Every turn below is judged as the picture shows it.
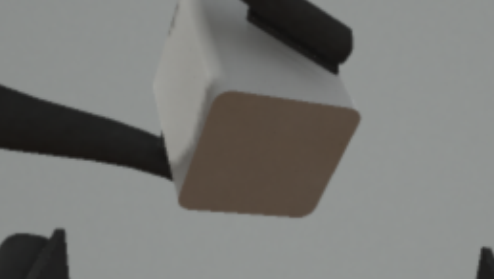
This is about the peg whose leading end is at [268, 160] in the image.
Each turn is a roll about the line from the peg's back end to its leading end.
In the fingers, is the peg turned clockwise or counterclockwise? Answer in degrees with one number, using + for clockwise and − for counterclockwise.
-14

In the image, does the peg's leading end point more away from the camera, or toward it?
toward
